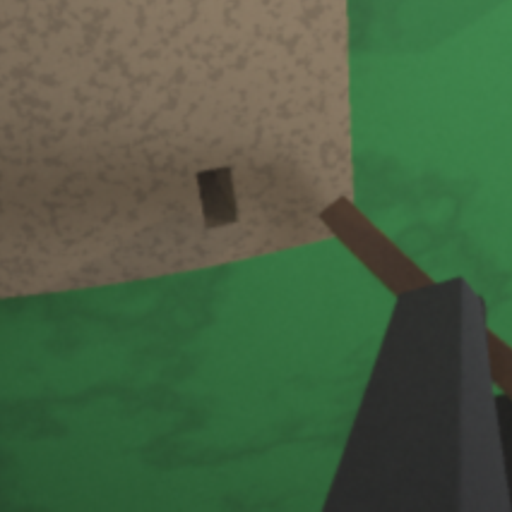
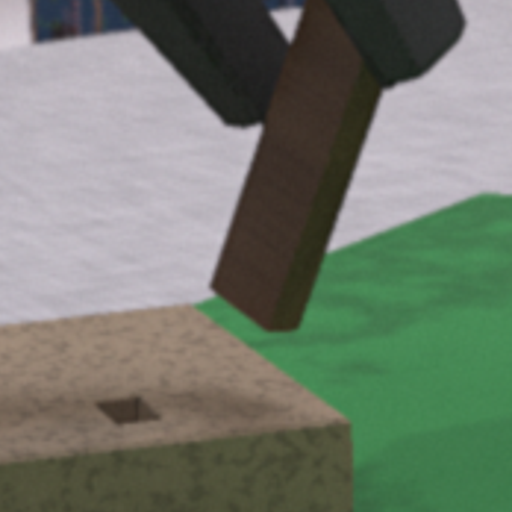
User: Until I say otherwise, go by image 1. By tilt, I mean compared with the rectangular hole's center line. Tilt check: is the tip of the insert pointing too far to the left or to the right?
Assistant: left
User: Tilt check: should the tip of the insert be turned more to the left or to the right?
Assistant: right
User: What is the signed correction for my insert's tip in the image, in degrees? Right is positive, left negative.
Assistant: 11°
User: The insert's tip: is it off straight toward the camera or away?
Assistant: Toward, by 19°.
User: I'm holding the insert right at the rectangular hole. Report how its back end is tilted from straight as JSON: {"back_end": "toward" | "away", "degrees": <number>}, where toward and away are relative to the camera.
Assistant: {"back_end": "away", "degrees": 19}
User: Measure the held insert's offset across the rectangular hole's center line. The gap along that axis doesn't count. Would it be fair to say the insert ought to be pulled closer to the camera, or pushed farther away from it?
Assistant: pulled
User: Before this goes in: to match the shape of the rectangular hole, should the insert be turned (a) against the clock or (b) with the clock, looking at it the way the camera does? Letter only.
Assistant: b
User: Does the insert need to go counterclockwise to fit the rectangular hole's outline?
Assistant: No
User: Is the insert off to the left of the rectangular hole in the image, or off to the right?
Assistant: It's off to the right.
